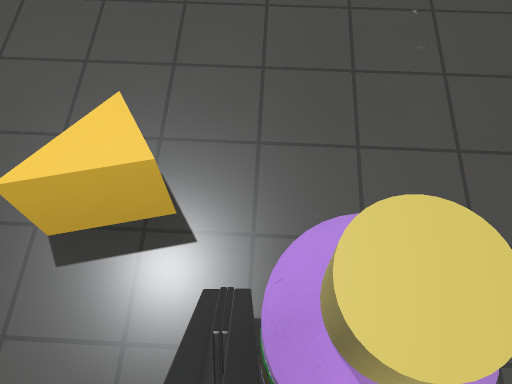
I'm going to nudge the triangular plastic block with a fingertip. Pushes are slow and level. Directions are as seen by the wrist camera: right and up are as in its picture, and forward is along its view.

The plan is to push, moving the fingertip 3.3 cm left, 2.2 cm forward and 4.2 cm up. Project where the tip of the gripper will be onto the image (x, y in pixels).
[145, 186]

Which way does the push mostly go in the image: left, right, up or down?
up

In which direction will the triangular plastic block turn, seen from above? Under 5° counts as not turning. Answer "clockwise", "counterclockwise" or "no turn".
counterclockwise

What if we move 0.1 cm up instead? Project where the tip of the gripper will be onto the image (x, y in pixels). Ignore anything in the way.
[227, 306]
